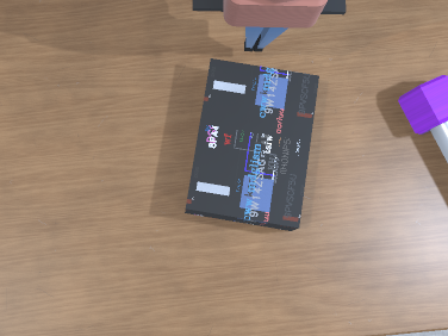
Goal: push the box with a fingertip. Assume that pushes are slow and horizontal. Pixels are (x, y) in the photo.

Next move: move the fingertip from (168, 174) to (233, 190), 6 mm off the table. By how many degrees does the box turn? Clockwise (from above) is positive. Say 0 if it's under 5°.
-28

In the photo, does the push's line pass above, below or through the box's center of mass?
Below it

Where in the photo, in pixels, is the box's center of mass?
(251, 145)

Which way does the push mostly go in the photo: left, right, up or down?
right
